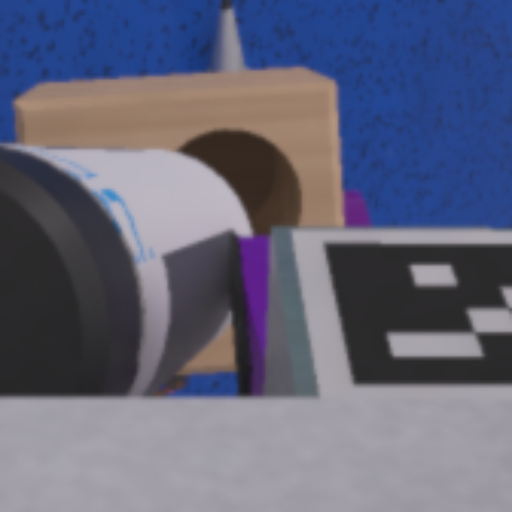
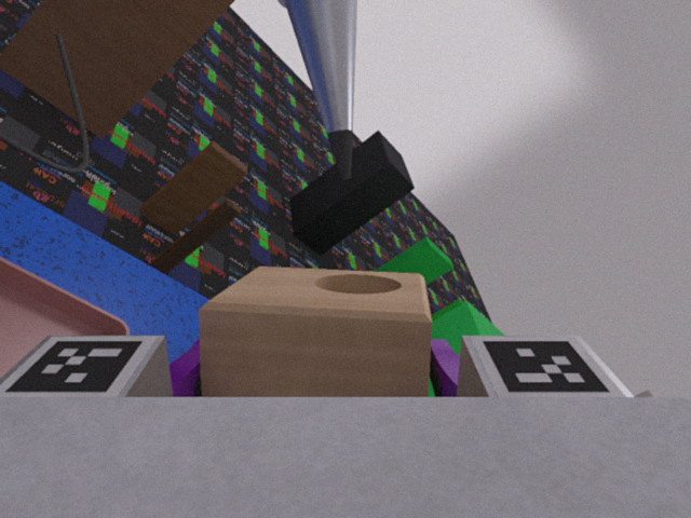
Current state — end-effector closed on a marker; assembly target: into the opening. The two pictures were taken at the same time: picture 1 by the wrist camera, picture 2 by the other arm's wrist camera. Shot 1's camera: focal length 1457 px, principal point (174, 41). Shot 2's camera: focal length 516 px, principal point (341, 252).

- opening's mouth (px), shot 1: (228, 202)
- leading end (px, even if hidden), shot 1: (212, 232)
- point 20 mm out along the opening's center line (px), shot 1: (238, 226)
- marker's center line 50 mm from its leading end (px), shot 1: (118, 265)
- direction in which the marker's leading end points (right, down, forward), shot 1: [0.17, 0.08, 0.98]
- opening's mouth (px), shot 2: (357, 283)
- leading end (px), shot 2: (346, 179)
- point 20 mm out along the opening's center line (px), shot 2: (360, 186)
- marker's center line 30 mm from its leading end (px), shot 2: (325, 29)
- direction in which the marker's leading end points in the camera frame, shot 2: [0.14, 0.99, 0.03]
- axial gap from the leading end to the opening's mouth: 21.4 mm
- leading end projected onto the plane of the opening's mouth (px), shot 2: (343, 282)
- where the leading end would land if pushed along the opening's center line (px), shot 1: (205, 205)

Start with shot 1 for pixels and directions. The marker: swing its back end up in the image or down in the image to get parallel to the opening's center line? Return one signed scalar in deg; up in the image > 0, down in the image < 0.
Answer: -6

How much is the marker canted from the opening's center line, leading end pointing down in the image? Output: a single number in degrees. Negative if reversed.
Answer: 6

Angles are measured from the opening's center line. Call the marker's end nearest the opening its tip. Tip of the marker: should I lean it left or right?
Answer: Left.

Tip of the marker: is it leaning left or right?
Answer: Right.
